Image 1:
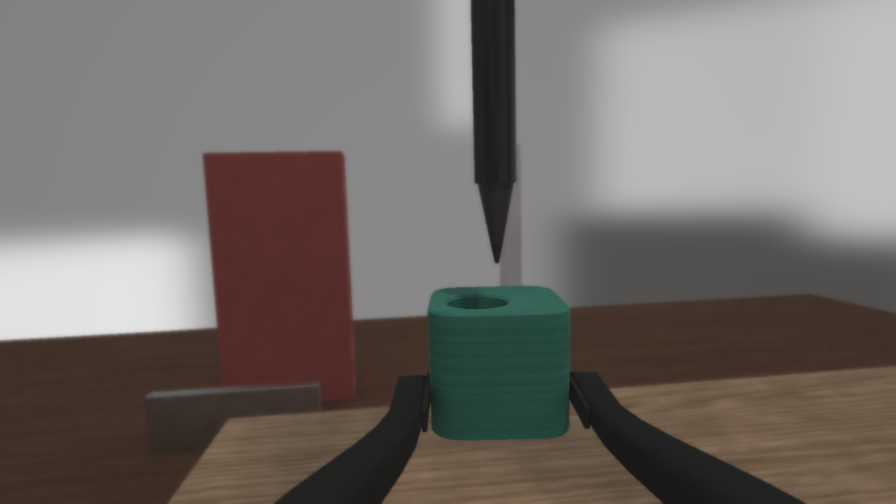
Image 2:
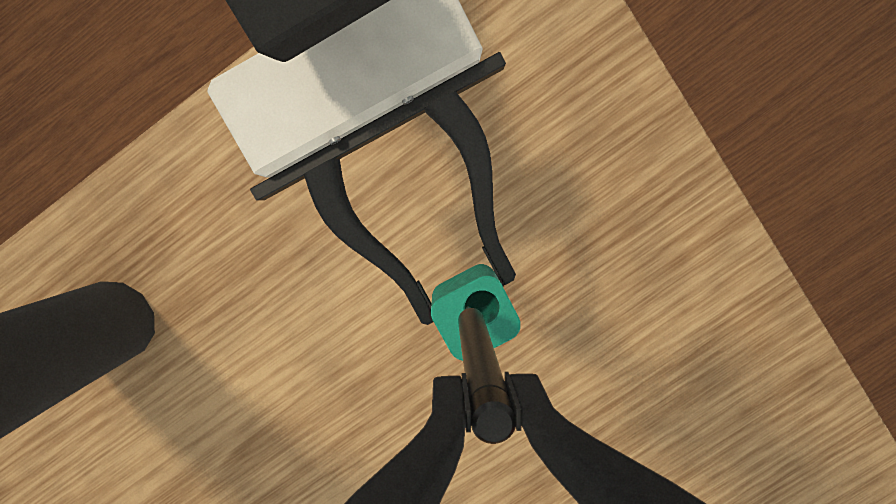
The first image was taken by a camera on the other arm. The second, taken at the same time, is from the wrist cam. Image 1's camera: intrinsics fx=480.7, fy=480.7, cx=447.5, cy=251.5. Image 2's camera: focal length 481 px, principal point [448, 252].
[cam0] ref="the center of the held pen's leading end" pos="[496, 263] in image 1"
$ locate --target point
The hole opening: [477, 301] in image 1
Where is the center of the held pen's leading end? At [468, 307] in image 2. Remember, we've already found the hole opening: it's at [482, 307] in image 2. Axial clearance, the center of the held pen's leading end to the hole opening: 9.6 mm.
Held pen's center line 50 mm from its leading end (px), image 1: [493, 24]
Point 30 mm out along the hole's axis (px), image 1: [474, 170]
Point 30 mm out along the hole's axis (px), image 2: [489, 330]
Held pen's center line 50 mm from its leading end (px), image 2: [478, 353]
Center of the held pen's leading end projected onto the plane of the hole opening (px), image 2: [466, 301]
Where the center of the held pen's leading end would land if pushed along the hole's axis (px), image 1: [497, 306]

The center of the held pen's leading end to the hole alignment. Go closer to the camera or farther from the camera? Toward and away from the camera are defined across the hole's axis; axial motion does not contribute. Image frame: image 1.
Farther

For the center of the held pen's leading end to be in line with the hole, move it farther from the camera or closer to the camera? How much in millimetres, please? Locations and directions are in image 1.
Farther, 5 mm
